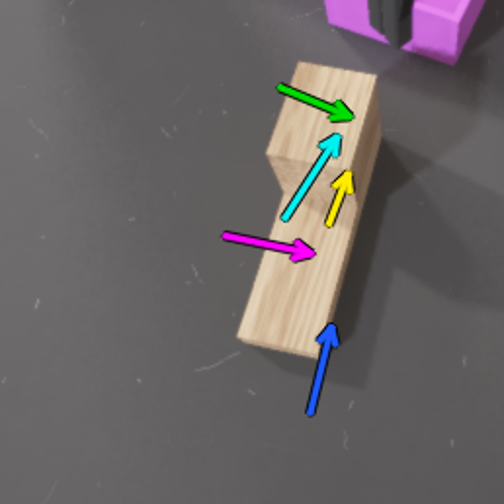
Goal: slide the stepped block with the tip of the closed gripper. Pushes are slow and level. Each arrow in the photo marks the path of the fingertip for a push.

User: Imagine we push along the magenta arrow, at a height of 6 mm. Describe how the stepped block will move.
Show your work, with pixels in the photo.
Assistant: The push goes from (225, 235) to (310, 253).
In the photo, it goes mostly right.
The center of mass is at (322, 178). Projected to the push's height, it's at (327, 192).
The push's line passes below the center of mass.
Pushing right, below the center of mass, turns it counterclockwise.
Answer: It slides, and turns counterclockwise by about 25° (seen from above).
